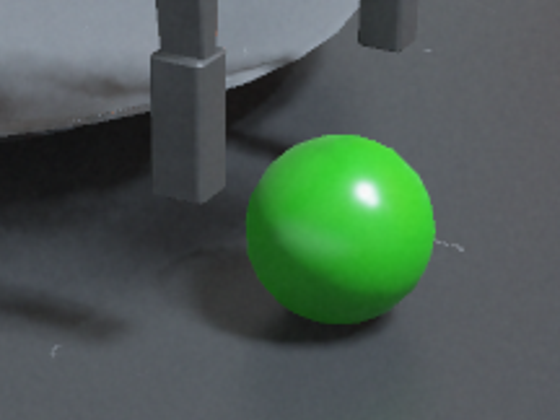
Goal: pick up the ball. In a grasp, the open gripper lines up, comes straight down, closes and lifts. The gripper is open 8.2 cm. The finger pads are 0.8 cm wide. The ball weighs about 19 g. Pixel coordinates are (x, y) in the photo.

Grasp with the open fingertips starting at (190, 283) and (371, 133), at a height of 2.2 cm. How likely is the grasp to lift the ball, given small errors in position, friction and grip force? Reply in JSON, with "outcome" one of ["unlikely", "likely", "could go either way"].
{"outcome": "could go either way"}
